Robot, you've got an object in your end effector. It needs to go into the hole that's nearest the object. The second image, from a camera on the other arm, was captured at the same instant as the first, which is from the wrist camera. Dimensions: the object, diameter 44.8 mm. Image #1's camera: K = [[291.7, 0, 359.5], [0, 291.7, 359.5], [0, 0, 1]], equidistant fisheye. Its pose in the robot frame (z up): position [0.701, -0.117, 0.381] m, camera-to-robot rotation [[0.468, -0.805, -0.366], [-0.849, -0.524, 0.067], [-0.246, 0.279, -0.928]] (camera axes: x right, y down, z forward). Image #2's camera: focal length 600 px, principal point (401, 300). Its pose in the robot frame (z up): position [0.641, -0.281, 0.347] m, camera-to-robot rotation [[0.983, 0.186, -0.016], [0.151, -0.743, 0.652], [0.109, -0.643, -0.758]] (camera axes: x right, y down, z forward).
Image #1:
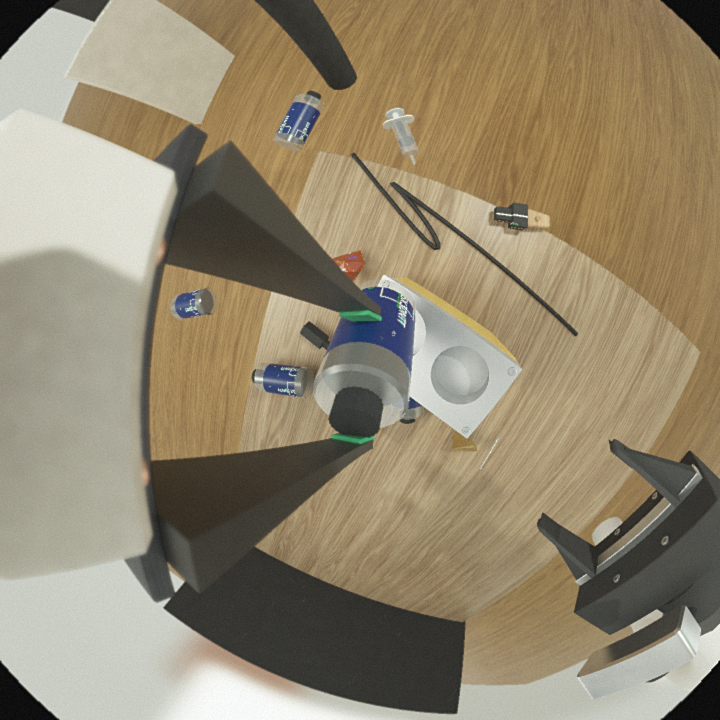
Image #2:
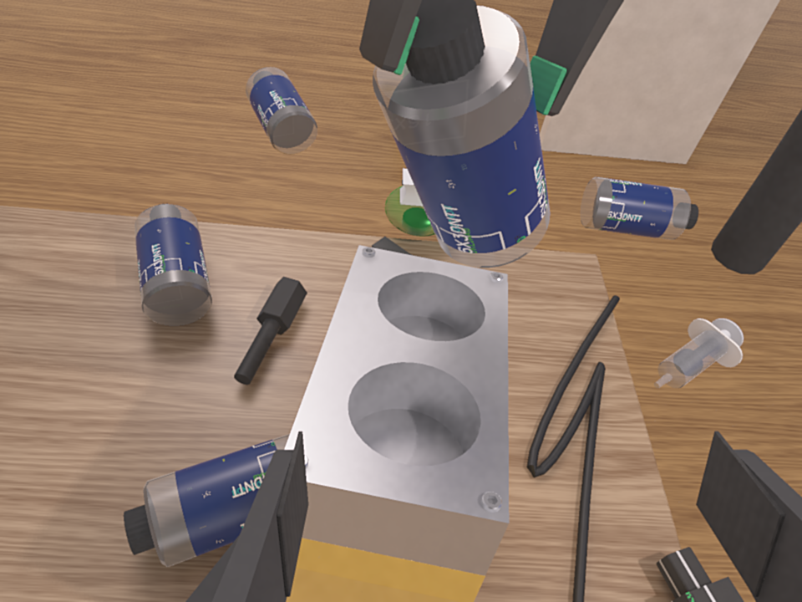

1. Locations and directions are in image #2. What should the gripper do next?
Tilt the object's tail end 18.7 degrees right and 27.9 degrees farther from the camera, pivoting on its leading end. Shift the object 16 mm left and 10 mm closer to the camera. Then guide it straight in.
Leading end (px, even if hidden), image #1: (381, 308)
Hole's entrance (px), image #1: (397, 331)
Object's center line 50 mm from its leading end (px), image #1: (369, 358)
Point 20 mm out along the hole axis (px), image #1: (389, 333)
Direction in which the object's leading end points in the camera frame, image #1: [0.18, -0.66, 0.72]
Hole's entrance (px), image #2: (431, 304)
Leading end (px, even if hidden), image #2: (491, 221)
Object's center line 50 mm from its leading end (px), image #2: (467, 132)
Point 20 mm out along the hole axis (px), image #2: (440, 265)
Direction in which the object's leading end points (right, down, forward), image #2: [0.29, 0.47, 0.84]
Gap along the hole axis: 39 mm
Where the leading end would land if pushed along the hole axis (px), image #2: (471, 299)
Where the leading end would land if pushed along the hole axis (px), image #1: (398, 308)
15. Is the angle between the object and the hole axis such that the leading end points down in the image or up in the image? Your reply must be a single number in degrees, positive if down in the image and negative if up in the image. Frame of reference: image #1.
-32.7
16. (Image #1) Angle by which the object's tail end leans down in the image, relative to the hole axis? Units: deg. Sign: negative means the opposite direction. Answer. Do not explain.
32.7
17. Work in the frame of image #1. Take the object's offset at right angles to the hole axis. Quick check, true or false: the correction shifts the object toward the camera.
False
